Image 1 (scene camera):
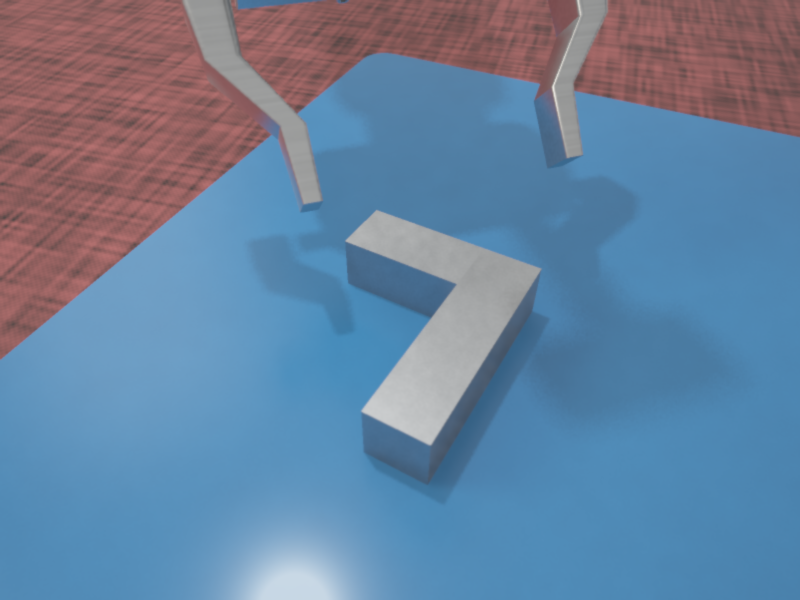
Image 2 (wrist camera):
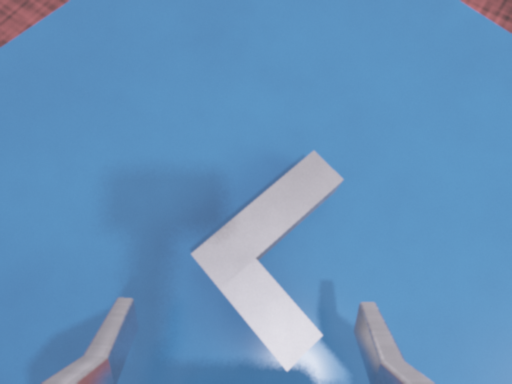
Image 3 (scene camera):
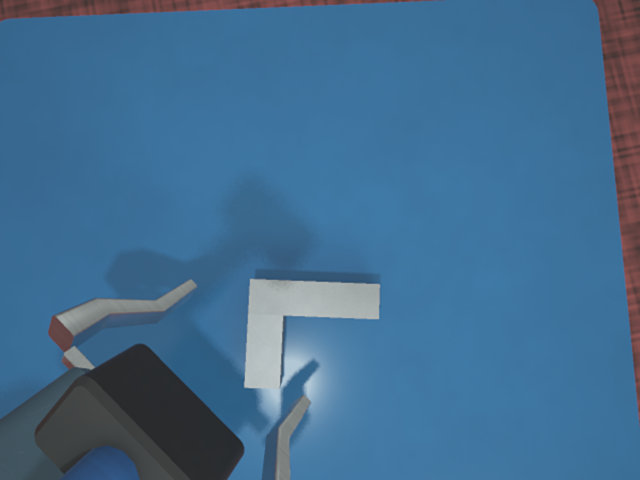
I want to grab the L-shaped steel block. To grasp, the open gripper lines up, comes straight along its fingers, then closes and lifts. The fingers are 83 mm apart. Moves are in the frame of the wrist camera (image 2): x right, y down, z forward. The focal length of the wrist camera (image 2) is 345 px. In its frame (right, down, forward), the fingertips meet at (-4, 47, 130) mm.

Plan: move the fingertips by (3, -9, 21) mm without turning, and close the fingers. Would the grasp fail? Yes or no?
Yes

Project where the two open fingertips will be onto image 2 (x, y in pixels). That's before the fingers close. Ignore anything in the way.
(159, 275) and (348, 278)
